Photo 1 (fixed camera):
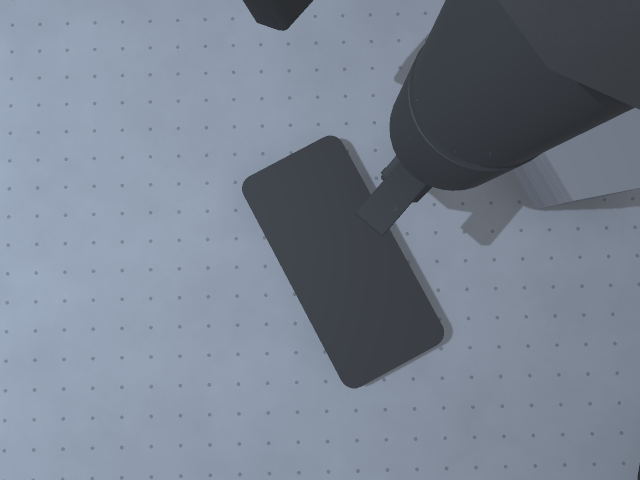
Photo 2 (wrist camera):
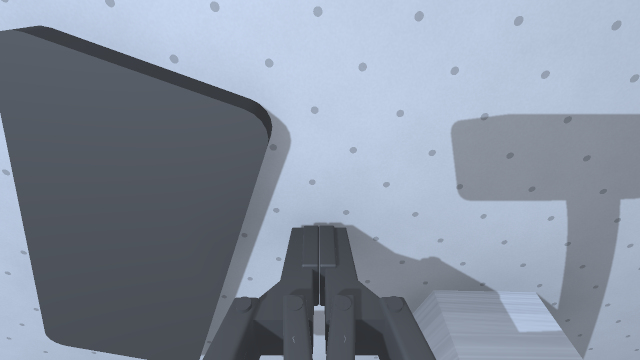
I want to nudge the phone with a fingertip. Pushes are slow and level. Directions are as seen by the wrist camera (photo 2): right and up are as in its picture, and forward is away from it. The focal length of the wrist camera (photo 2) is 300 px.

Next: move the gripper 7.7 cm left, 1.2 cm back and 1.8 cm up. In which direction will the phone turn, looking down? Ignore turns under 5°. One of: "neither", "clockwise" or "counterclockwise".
counterclockwise

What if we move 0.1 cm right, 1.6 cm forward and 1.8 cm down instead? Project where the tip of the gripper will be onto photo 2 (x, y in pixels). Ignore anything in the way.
[320, 276]

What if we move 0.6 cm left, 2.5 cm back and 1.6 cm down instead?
[299, 309]

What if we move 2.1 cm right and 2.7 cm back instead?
[383, 263]
